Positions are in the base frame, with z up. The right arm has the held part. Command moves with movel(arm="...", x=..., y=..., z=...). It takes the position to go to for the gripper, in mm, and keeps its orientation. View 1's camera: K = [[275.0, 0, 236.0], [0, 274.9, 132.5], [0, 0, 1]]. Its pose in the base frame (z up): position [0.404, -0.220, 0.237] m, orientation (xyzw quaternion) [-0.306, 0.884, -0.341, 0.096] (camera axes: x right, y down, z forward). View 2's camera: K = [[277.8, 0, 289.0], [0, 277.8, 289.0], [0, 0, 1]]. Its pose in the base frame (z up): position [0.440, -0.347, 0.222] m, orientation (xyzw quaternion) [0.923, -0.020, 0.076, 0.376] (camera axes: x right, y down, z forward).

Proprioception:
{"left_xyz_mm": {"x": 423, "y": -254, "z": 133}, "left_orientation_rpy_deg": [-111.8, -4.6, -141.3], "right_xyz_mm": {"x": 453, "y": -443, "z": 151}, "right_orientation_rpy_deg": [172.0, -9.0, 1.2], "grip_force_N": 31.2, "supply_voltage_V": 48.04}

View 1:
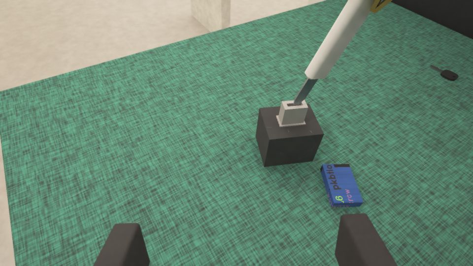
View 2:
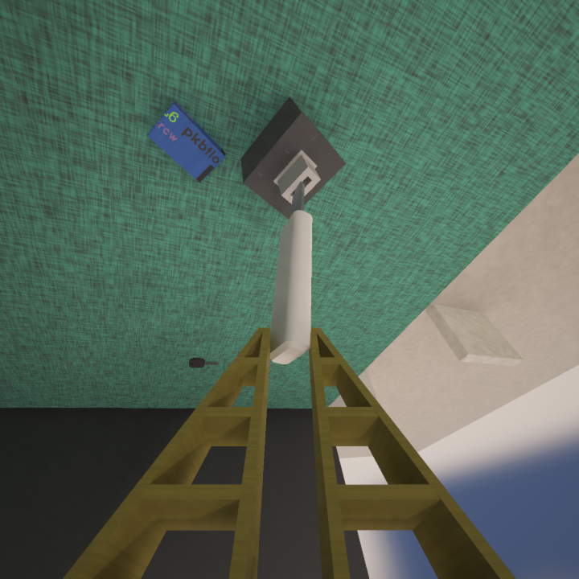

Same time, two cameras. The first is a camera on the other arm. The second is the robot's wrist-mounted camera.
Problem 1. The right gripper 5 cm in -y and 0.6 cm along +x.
movel(arm="right", x=459, y=-493, z=151)
